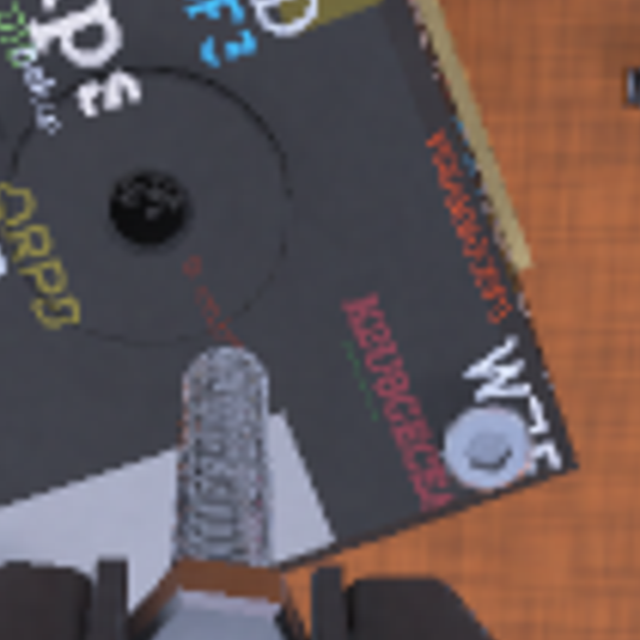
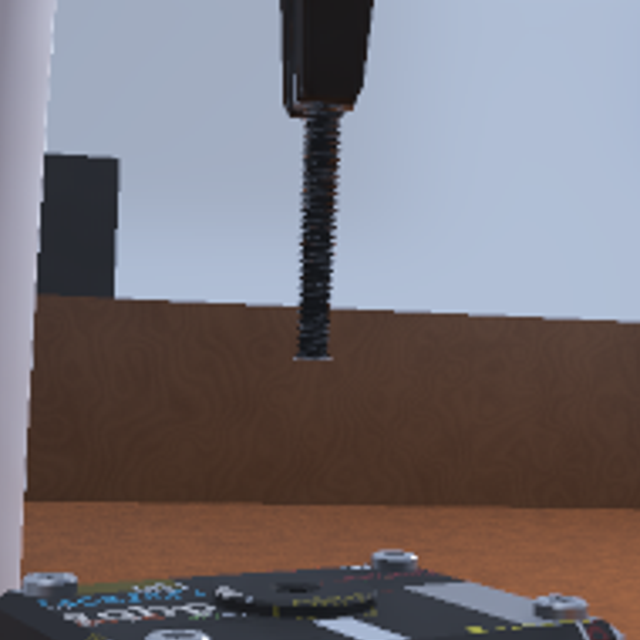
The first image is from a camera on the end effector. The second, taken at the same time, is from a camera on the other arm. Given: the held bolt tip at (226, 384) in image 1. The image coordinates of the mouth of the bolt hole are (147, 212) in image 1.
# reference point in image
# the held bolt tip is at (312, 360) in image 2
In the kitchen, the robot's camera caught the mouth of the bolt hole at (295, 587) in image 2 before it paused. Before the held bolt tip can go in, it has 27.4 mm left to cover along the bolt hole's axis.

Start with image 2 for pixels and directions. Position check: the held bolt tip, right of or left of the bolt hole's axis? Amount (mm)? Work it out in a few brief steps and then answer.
Tip at (312, 360), bolt hole at (295, 587)
Gap along the axis ≈ 27.4 mm
Pushed straight in, it lands at (303, 579)
Its miss has a component of 7.8 px right
Scale that way ≈ 8.16 px/mm
Offset = 7.8 / 8.16 = 1.0 mm
So: 1.0 mm right
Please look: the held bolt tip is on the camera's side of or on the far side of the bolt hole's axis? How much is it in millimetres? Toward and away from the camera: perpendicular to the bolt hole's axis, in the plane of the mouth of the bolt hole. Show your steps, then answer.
Image 2: tip at (312, 360), bolt hole at (295, 587)
Image 1: tip at (226, 384), bolt hole at (147, 212)
Let g be the gap along the axis, d the offset away from image 2's camera, and s the offset to the right in image 2
s ≈ 1.0 mm
In image 2 it looks 28.0 mm out along the axis: 0.98 g + 0.18 d = 28.0
In image 1 it looks 5.9 mm across the axis (right is positive): 1.0 d - 0.02 s = 5.9
Solving: g = 27.5 mm, d = 5.9 mm
So: 5.9 mm to the far side
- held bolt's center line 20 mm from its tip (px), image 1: (221, 530)
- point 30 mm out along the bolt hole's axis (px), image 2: (305, 339)
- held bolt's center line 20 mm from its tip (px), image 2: (319, 201)
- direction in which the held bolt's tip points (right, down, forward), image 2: [-0.04, 1.00, -0.02]
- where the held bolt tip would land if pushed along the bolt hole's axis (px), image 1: (230, 238)
